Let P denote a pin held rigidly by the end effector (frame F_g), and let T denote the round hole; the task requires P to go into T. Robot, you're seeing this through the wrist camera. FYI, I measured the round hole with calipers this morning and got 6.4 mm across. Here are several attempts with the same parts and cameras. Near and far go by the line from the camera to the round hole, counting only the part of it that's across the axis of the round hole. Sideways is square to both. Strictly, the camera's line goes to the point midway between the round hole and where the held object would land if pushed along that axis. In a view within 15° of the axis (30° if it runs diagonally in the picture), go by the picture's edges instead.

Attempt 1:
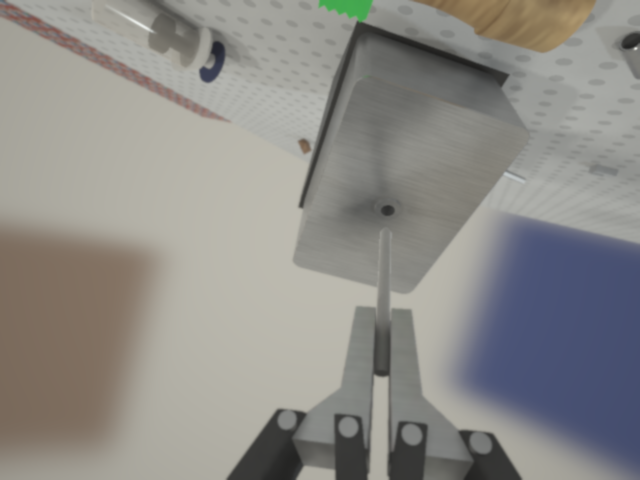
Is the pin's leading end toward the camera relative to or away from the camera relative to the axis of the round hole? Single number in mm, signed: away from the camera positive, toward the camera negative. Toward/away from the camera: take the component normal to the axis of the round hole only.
-0.7
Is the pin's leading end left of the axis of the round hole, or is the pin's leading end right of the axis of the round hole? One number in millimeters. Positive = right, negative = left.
-1.2
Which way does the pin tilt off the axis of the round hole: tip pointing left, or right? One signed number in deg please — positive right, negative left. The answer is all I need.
+3
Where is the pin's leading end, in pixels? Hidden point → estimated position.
(385, 228)
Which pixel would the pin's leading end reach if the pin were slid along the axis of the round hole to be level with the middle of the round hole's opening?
(384, 209)

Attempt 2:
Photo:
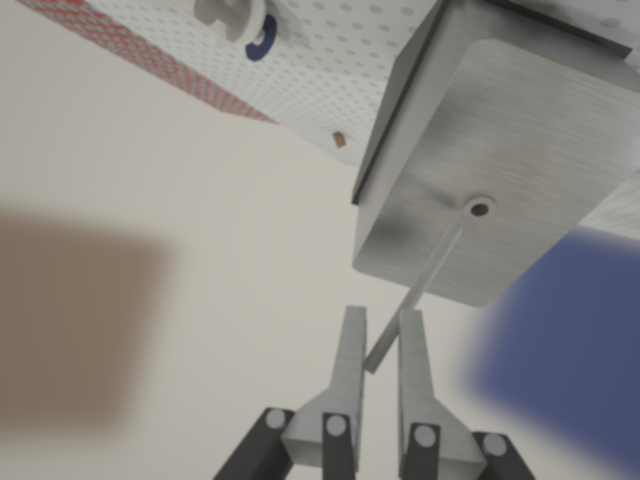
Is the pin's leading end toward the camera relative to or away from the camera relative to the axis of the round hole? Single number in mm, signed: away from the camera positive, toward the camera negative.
+1.4
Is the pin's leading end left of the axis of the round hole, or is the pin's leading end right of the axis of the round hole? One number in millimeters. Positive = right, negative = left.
-8.0
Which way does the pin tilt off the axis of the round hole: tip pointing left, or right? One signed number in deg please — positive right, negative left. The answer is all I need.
+32
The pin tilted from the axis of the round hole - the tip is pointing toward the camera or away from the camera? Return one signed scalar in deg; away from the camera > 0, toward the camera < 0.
-4
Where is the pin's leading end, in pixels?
(459, 223)
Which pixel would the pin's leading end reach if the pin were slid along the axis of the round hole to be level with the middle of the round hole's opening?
(458, 217)

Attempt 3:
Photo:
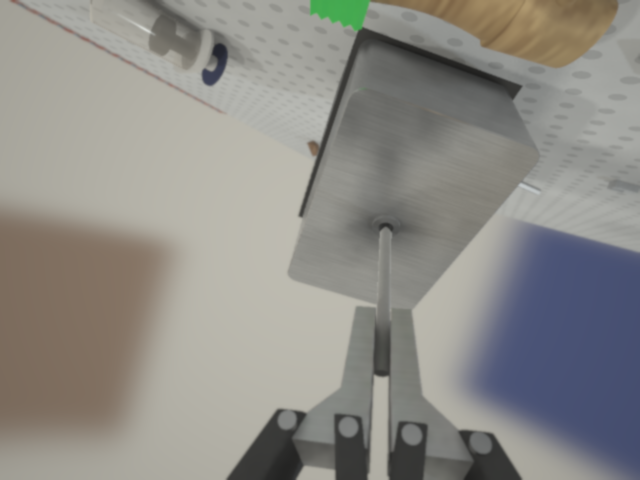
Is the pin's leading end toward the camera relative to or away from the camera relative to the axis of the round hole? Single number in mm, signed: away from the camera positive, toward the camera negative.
0.0
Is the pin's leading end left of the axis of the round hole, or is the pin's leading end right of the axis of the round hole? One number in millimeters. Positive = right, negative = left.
0.0
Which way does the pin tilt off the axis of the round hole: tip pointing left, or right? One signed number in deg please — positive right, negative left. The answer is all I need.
0
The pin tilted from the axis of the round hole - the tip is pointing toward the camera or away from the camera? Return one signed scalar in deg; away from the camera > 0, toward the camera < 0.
0
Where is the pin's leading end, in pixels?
(385, 228)
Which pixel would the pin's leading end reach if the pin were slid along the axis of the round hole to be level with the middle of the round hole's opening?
(385, 228)

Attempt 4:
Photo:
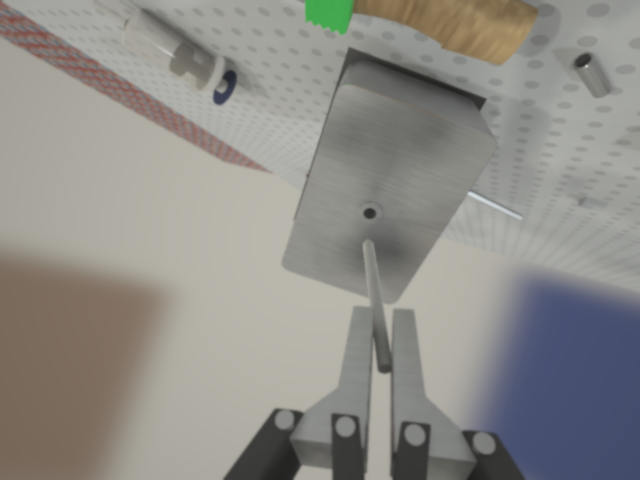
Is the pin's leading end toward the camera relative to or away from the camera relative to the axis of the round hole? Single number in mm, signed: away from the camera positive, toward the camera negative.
+1.8
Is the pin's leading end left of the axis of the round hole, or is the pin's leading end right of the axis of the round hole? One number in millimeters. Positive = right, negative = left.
+0.2
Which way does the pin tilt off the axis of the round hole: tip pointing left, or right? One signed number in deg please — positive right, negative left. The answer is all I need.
-8
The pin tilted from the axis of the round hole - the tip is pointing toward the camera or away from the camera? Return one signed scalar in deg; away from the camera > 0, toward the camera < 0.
+1
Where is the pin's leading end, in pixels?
(367, 241)
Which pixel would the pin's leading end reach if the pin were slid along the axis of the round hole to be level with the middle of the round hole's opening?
(369, 216)

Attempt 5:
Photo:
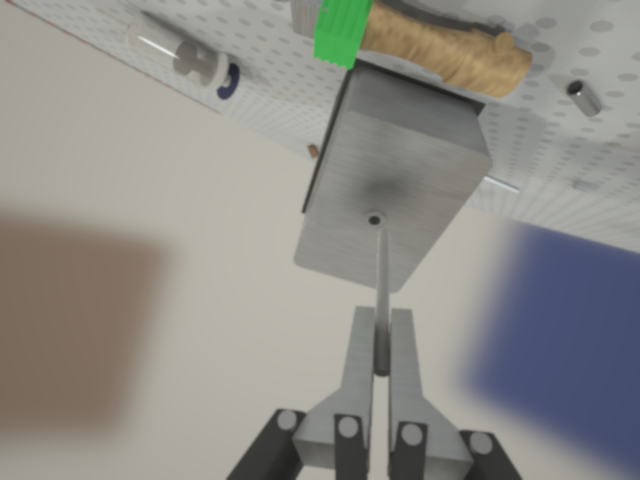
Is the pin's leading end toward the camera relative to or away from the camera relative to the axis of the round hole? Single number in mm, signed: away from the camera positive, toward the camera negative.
-20.8
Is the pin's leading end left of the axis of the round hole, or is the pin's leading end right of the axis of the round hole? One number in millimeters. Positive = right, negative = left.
+4.6
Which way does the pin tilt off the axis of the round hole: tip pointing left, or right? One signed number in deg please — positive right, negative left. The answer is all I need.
0
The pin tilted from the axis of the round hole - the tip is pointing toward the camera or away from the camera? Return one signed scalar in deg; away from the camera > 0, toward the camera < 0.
0
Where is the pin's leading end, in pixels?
(384, 228)
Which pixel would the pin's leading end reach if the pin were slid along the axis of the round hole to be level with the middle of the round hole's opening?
(385, 188)

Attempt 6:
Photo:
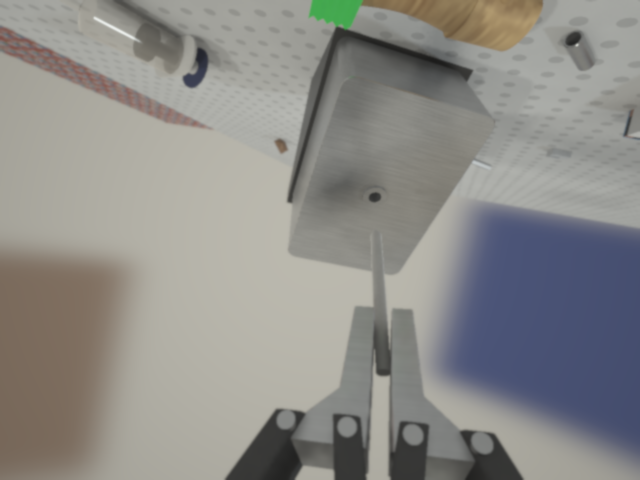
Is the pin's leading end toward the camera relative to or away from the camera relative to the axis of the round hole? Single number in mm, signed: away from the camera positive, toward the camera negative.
-5.4
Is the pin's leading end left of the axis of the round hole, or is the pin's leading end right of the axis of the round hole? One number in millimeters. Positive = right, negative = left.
-2.0
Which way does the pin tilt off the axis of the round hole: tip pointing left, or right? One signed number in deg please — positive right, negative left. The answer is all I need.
+4
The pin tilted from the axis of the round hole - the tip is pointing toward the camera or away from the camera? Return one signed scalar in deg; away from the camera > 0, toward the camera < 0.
+3
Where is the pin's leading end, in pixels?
(375, 231)
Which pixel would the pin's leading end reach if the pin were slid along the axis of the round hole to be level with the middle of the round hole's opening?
(369, 189)

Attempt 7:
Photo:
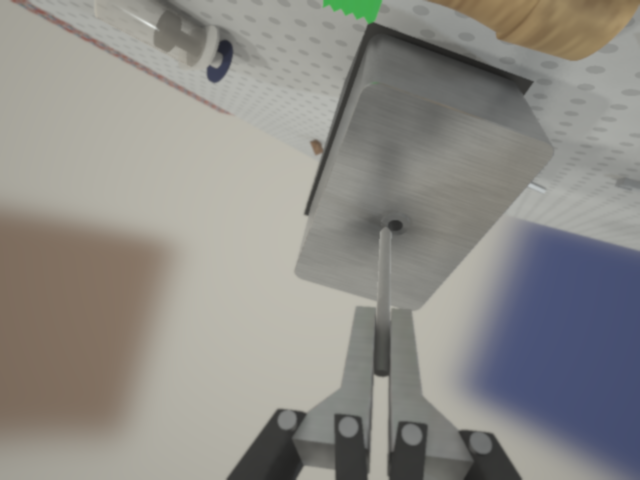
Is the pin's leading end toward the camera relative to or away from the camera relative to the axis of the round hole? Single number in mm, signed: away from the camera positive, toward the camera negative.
+1.7
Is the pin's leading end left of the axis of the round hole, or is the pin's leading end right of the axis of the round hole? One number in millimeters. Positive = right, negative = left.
-3.9
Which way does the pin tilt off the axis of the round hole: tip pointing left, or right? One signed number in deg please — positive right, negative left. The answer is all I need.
0
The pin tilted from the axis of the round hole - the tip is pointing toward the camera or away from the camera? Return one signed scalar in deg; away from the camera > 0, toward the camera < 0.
0
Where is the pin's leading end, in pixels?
(385, 228)
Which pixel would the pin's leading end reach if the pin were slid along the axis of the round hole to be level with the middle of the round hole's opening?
(385, 228)

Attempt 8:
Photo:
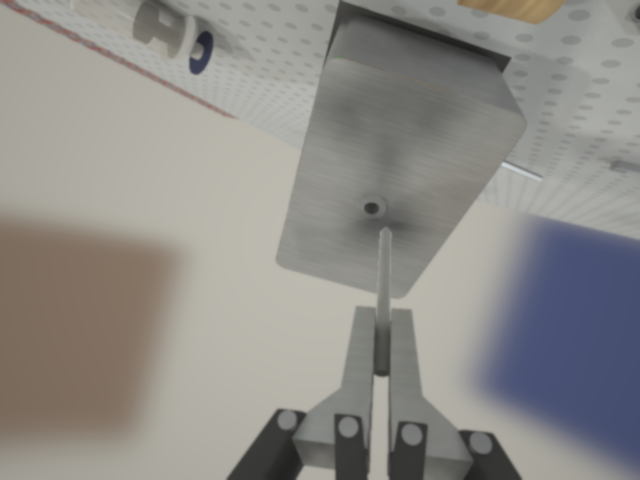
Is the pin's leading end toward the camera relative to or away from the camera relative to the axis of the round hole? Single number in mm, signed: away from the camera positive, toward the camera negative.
+9.9
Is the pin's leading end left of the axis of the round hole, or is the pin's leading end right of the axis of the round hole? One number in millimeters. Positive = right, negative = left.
+6.3
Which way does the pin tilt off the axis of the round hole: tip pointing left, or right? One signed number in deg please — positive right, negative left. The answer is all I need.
0
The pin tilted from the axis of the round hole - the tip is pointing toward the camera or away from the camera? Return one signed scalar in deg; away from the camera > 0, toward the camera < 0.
0
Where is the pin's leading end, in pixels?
(385, 228)
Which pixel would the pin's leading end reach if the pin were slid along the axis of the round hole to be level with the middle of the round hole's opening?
(385, 226)
